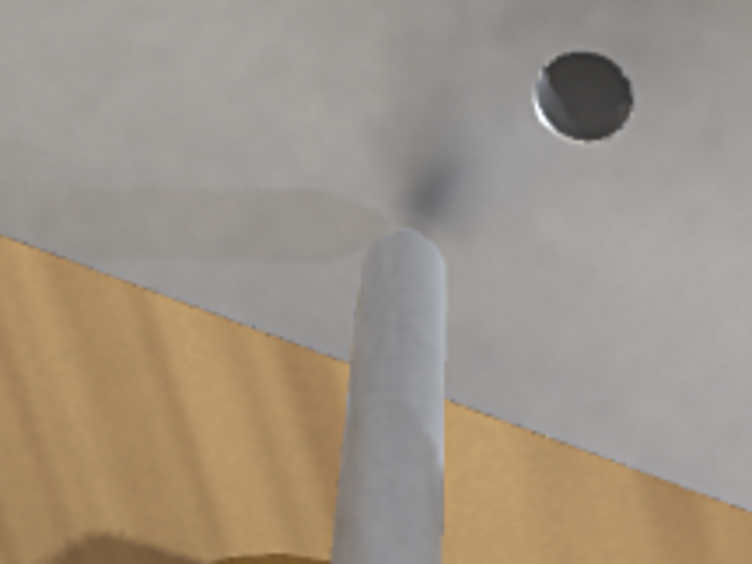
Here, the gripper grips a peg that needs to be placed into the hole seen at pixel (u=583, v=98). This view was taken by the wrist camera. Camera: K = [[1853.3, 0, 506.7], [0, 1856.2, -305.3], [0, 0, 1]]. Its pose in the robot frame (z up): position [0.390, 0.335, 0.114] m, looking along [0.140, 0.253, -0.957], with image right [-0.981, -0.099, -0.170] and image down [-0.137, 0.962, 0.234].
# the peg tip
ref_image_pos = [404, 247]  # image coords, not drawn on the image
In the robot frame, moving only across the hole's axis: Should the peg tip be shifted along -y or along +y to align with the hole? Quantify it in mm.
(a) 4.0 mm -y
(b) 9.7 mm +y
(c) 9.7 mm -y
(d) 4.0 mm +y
c

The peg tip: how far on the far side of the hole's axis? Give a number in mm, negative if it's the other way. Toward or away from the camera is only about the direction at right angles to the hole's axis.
11.4

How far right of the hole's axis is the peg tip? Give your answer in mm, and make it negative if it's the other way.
-6.5

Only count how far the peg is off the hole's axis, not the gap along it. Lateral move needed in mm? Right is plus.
6.5 mm

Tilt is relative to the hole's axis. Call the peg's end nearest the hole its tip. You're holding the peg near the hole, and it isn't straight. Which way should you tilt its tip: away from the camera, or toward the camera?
toward

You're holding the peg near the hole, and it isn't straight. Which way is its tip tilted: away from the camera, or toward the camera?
away

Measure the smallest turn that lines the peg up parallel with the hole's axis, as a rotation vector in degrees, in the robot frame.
[-4, 11, 0]

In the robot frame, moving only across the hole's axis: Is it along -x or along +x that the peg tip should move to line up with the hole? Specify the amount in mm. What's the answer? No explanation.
8.8 mm -x

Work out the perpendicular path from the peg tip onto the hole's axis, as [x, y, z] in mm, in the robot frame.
[-8.8, -9.7, 0.0]

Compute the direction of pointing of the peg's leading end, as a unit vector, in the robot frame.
[0.19, 0.07, -0.98]

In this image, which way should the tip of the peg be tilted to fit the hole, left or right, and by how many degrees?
Right, 9.8 degrees

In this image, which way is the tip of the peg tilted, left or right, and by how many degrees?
Left, 9.8 degrees

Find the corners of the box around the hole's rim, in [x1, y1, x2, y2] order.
[536, 53, 631, 142]

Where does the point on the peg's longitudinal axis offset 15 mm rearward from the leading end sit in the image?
[395, 397]

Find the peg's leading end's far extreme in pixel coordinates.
[397, 267]

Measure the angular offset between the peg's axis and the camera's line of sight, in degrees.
27.3

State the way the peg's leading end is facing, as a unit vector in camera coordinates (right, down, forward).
[-0.03, -0.18, 0.98]

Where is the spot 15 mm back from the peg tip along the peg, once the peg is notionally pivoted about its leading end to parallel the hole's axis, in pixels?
[335, 409]

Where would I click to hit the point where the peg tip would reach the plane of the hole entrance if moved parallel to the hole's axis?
[413, 226]

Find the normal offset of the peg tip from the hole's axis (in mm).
13.1
